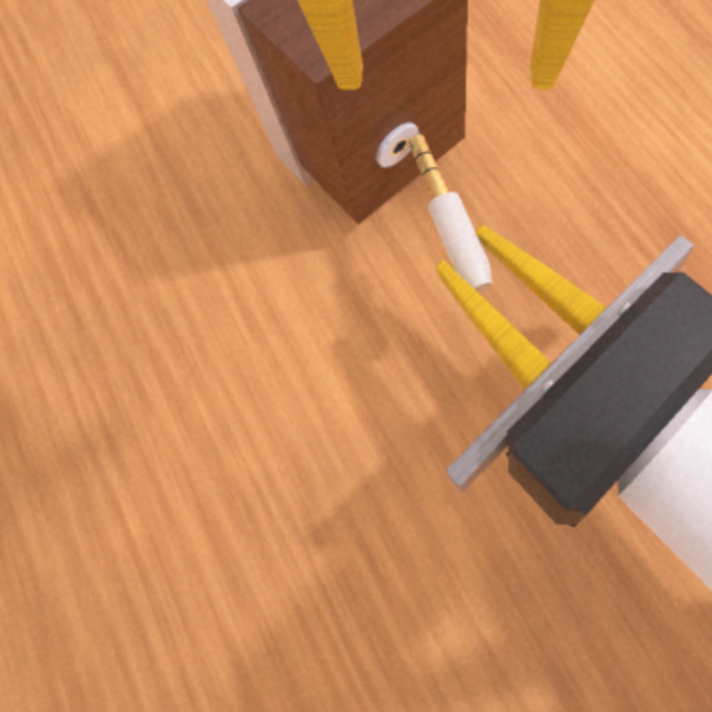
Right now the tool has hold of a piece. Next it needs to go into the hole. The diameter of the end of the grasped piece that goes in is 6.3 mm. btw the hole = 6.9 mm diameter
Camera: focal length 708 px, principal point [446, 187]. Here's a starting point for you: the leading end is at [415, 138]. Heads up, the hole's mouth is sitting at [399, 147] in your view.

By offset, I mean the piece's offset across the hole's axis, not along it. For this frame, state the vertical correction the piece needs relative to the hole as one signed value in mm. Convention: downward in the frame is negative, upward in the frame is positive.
-6.6 mm
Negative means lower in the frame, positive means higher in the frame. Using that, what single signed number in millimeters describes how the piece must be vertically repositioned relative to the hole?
-6.6 mm
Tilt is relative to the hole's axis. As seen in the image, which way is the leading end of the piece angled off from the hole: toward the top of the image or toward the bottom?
top
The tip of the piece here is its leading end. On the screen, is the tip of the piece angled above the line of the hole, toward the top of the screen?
Yes
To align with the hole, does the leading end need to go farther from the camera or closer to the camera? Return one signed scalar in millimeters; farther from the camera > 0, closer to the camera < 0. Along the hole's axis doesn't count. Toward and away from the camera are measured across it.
-2.6
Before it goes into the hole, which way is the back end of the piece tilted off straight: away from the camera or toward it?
The back end is tilted 9° toward the camera.
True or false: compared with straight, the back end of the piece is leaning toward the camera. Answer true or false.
true
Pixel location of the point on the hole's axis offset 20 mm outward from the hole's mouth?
[434, 180]
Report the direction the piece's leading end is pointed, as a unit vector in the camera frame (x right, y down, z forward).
[-0.37, -0.81, 0.46]
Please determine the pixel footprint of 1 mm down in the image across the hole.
2.6
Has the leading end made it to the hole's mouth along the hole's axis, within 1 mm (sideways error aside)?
Yes
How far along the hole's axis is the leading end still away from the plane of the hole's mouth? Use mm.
1.0 mm
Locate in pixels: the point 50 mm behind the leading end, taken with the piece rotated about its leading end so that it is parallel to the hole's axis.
[507, 223]
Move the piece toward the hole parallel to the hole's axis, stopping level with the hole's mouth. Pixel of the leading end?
[413, 136]
